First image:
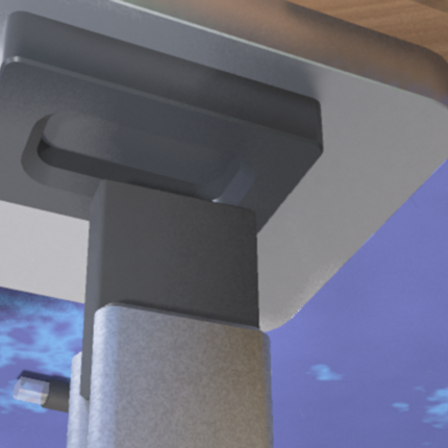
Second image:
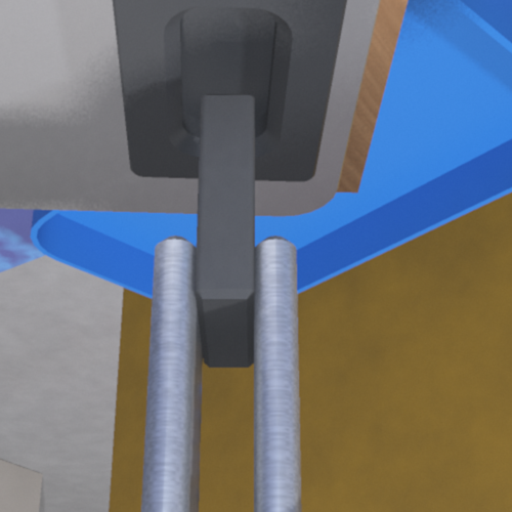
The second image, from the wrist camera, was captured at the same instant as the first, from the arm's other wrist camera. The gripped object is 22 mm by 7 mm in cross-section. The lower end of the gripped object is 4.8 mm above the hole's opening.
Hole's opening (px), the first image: (139,170)
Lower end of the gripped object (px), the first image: (173,205)
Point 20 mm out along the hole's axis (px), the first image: (135,295)
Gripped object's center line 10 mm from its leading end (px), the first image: (172,266)
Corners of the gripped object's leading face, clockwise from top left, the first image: (106,178), (250,208), (236,230), (96,201)
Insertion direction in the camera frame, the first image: [0.00, -0.90, 0.43]
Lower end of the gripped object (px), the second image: (229,141)
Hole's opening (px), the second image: (226,90)
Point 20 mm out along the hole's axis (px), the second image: (224,214)
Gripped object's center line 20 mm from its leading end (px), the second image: (227,266)
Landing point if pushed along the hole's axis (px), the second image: (230,113)
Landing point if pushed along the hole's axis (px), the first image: (174,176)
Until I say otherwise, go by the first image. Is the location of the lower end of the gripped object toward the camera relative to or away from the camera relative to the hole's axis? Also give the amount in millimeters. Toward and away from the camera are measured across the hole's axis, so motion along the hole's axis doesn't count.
1.0 mm away
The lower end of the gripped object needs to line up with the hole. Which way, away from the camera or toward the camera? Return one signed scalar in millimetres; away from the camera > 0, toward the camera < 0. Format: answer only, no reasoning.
-1.0
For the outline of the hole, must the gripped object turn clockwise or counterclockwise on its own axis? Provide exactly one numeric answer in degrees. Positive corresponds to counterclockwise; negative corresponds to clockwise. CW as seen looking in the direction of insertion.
-3
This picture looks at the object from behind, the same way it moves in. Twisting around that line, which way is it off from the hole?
Counterclockwise.
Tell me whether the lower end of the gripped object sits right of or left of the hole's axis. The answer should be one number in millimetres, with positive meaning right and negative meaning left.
4.8
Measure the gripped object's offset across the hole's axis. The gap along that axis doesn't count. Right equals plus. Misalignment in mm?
4.8 mm
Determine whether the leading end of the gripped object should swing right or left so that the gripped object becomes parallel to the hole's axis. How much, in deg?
0°
